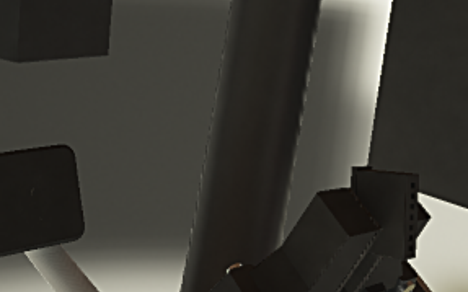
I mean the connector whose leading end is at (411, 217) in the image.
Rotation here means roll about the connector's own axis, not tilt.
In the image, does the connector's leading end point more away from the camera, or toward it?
Toward
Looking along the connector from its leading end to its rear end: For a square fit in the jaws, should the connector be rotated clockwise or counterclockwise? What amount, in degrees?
Counterclockwise, 4°
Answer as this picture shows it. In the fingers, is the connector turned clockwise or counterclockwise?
Clockwise
